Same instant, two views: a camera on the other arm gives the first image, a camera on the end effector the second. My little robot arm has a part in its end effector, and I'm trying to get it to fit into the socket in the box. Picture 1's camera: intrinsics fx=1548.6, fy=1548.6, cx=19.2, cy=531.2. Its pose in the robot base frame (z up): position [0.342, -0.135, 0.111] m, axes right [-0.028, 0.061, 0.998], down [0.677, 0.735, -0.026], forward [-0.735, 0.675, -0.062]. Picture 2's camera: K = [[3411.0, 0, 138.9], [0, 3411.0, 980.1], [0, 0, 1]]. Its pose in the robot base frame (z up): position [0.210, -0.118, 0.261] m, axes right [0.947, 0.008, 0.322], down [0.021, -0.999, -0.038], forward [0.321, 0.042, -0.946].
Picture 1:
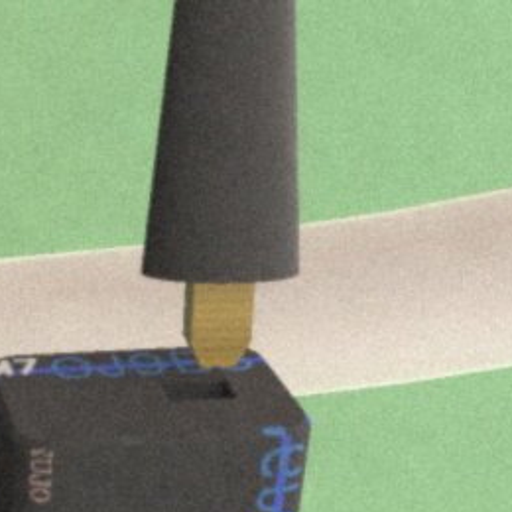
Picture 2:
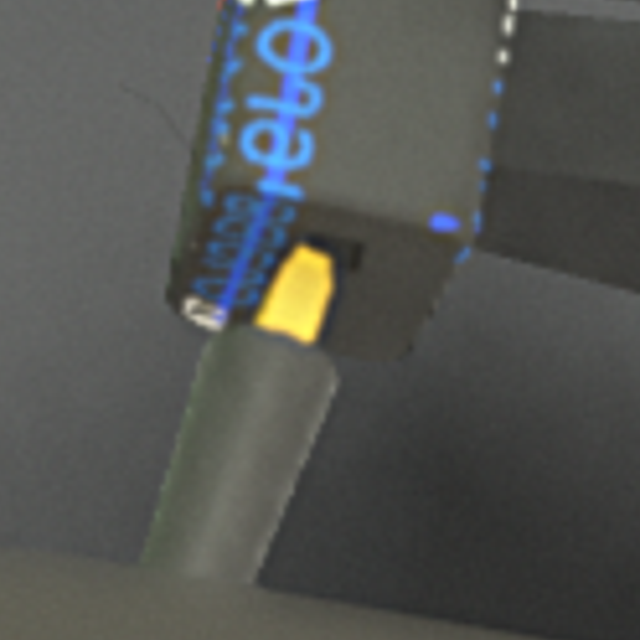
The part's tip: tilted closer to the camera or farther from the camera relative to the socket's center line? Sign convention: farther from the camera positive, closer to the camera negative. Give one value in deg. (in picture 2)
1
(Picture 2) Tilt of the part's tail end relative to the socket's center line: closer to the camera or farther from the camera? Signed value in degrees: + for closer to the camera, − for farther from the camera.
1
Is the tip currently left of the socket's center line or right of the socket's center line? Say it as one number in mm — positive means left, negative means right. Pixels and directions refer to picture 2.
0.9
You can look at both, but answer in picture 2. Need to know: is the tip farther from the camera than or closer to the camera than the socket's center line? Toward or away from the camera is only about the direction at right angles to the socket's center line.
closer
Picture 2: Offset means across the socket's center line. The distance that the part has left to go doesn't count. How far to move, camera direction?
1.5 mm away from the camera.
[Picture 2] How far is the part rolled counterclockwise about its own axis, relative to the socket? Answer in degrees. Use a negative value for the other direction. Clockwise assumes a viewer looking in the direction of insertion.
-3
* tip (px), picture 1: (215, 363)
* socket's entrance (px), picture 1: (196, 389)
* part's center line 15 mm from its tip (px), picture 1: (229, 107)
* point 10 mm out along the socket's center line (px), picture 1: (212, 228)
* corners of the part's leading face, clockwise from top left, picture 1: (196, 361), (229, 360), (234, 366), (201, 367)
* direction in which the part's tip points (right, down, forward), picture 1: [-0.01, 0.93, 0.37]
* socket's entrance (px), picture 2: (330, 255)
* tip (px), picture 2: (308, 261)
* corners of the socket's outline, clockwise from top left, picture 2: (310, 232), (366, 245), (349, 277), (295, 265)
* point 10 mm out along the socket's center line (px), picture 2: (293, 457)
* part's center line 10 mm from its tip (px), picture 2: (238, 456)
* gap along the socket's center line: 1.1 mm
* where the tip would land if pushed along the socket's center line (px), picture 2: (313, 239)
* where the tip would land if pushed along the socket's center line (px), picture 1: (213, 380)
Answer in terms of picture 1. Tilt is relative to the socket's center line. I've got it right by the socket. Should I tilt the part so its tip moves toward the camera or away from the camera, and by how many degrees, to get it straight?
Tip away from the camera, 9°
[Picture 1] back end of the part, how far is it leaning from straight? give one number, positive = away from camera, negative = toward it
+9°
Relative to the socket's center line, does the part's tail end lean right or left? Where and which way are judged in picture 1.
left
